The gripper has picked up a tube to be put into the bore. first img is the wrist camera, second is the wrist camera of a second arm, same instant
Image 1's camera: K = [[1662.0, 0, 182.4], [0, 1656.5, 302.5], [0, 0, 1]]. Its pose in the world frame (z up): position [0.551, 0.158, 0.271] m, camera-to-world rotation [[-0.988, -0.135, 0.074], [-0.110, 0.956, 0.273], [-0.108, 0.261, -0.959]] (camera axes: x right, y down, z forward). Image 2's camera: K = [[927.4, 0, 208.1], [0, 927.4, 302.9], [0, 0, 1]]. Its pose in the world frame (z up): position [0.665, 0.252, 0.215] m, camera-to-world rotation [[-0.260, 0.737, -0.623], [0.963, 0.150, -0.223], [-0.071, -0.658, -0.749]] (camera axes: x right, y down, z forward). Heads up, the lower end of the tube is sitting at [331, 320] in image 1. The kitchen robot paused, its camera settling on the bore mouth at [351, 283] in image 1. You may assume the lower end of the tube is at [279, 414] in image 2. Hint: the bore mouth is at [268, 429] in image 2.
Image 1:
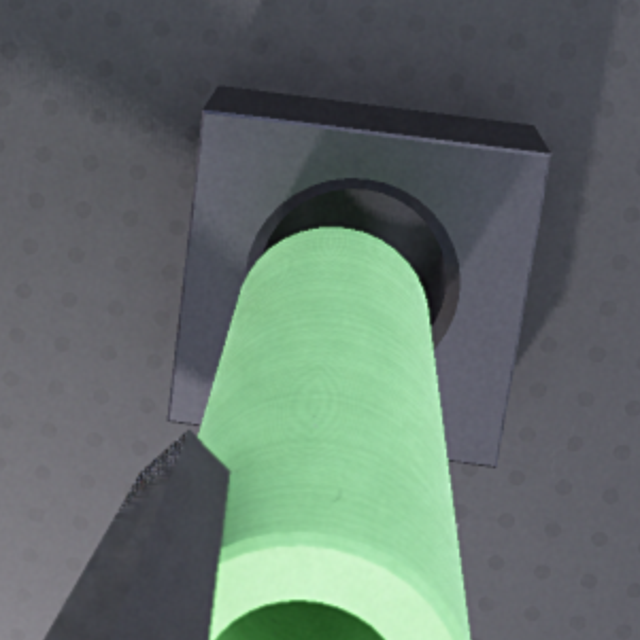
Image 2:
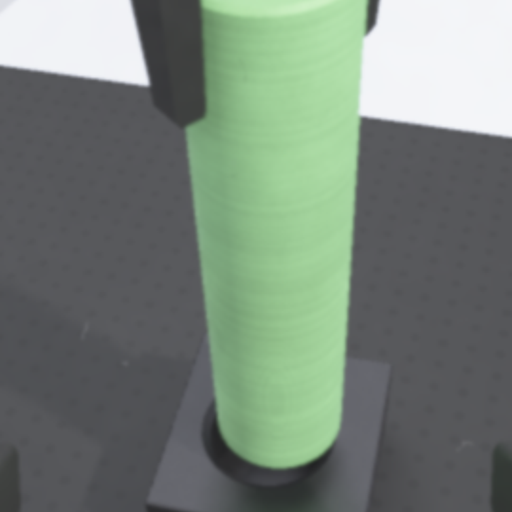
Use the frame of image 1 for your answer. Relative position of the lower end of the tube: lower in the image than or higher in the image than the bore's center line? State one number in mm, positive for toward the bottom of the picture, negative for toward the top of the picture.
3
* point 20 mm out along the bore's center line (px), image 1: [350, 319]
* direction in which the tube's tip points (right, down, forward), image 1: [0.11, -0.26, 0.96]
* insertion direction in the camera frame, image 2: [0.07, 0.66, 0.75]
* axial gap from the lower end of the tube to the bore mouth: 11 mm
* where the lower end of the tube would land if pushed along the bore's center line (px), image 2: [279, 439]
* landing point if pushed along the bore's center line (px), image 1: [333, 301]
